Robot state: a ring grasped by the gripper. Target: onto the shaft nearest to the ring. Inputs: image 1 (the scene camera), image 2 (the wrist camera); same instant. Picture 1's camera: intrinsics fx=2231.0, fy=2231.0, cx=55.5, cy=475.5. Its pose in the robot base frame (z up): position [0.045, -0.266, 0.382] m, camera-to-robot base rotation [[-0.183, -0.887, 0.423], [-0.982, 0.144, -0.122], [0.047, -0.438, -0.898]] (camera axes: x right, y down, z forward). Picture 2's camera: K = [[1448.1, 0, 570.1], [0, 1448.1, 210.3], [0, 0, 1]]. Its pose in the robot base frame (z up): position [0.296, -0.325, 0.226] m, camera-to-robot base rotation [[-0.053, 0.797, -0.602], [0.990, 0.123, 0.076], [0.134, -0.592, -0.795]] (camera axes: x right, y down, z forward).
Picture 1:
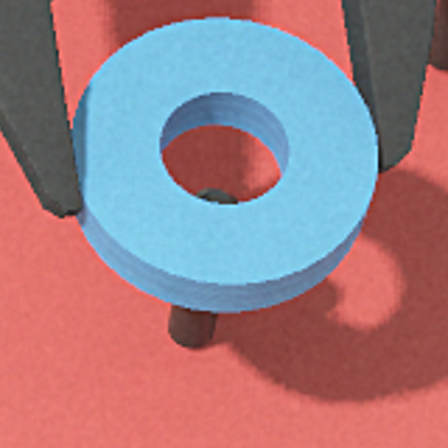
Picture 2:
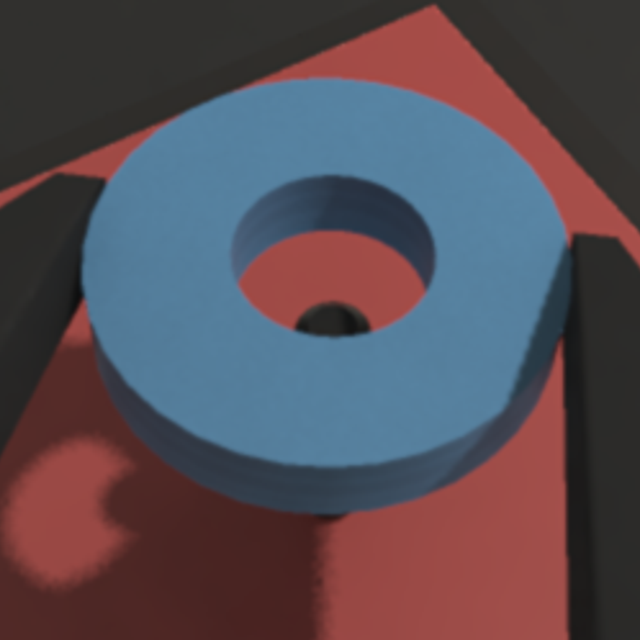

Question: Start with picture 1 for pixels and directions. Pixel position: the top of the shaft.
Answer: [216, 203]

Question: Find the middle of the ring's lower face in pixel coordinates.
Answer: [218, 179]

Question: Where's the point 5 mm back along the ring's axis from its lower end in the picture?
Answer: [221, 161]

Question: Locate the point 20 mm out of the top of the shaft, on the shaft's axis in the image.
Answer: [231, 126]

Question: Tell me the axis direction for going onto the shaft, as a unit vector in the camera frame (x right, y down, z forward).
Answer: [-0.05, 0.44, 0.90]

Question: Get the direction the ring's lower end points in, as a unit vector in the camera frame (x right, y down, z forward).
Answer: [-0.04, 0.39, 0.92]

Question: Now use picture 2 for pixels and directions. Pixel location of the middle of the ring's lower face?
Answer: [331, 307]

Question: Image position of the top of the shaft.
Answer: [332, 326]

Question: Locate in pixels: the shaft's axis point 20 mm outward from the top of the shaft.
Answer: [333, 208]

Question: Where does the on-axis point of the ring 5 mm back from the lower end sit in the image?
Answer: [333, 277]

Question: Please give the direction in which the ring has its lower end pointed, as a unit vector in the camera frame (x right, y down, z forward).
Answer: [-0.16, 0.62, 0.77]

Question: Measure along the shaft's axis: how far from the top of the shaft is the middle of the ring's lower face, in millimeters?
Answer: 5.1 mm

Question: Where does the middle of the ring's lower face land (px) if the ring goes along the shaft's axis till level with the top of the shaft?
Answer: [331, 334]

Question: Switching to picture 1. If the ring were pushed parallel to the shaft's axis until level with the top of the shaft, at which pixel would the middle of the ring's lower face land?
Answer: [214, 198]

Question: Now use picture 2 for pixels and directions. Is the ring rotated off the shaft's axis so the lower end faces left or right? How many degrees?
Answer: Left, 1.5°

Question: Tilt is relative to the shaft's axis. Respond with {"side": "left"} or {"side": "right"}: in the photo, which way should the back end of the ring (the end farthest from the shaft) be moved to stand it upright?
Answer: {"side": "left"}

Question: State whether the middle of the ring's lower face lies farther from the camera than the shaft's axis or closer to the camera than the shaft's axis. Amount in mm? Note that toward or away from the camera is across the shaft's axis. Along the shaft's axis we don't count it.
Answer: Closer, 1.0 mm

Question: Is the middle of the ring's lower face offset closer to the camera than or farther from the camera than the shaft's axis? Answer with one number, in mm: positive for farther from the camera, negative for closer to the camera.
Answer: -1.0

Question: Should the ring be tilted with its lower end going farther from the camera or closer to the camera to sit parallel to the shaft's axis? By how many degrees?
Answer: Farther, 2.4°

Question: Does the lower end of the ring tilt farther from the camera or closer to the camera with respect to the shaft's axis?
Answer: Closer

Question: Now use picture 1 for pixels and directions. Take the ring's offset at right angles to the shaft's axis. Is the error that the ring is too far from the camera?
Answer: Yes

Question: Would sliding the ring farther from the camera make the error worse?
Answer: Yes

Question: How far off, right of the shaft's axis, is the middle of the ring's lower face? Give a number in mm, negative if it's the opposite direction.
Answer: -0.4
